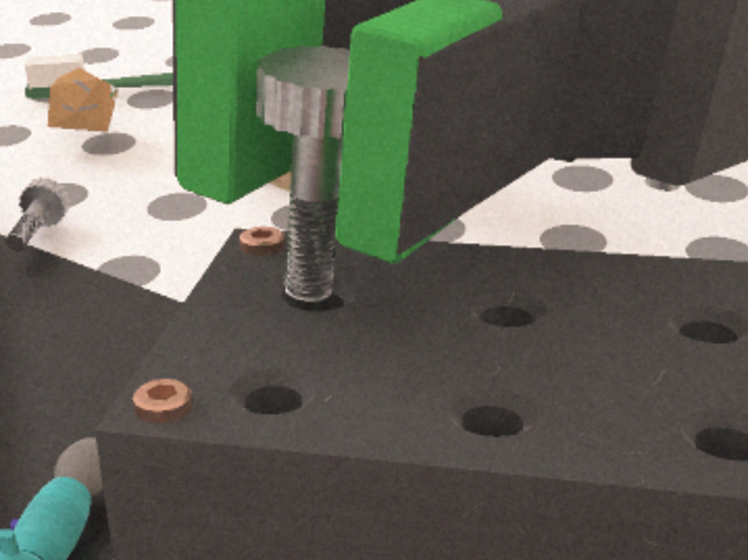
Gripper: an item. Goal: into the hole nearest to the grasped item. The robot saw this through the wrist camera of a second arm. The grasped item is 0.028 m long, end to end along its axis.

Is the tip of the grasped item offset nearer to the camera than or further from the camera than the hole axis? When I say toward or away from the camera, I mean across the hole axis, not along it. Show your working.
Leading end at x=308, y=291, hole at x=318, y=294
Gap along the axis ≈ 1.3 mm
Pushed straight in, it lands at x=308, y=300
Its miss has a component of 6.2 px nearer to the camera
Scale that way ≈ 3.65 px/mm
Offset = 6.2 / 3.65 = 1.7 mm
=> Nearer
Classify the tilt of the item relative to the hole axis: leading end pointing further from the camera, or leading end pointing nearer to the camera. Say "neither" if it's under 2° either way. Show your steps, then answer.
If it were straight, the item would be seen about 63° from end-on
It's seen about 60° from end-on
Its back end leans 63 - 60 = 3° nearer to the camera, so its leading end points further from the camera
=> Further
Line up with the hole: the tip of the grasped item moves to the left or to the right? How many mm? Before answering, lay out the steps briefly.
Leading end at x=308, y=291, hole at x=318, y=294
Gap along the axis ≈ 1.3 mm
Pushed straight in, it lands at x=308, y=300
Its miss has a component of 9.9 px to the left
Scale that way ≈ 8.06 px/mm
Offset = 9.9 / 8.06 = 1.2 mm
=> 1.2 mm right
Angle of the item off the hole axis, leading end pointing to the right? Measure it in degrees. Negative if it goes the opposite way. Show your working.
Leading end at x=308, y=291
20 mm back along its center line: x=318, y=137
If it were straight, that would be at x=303, y=133
The difference has a component of 14.8 px to the right
At about 8.83 px/mm, that's 14.8 / 8.83 = 1.7 mm
Its back end leans asin(1.7 / 20) = 5° that way, so its leading end points to the left
=> -5
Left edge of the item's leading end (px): x=284, y=289
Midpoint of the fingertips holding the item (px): x=285, y=123
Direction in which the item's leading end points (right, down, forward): [-0.06, 0.83, 0.56]
